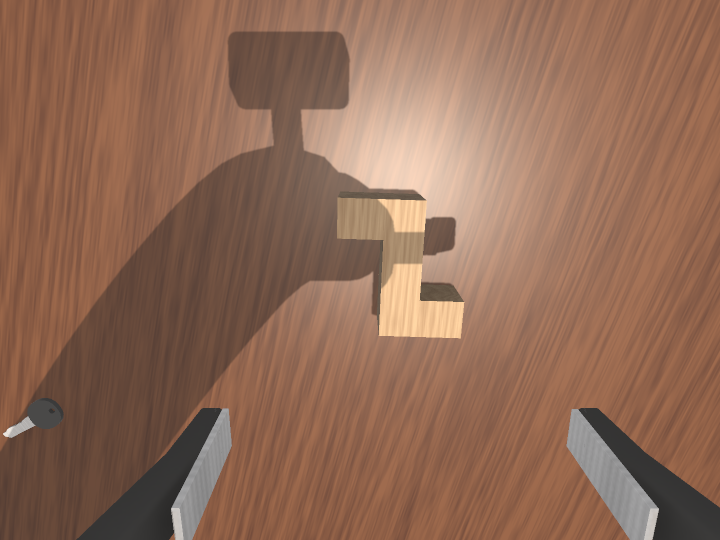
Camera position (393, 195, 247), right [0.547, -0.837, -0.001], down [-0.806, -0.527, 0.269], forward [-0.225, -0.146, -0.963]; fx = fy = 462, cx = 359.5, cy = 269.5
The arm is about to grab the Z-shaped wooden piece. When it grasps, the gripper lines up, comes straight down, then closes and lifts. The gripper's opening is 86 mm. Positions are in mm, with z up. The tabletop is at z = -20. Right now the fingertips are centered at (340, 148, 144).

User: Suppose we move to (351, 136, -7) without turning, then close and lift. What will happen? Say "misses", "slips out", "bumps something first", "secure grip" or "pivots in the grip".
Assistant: secure grip
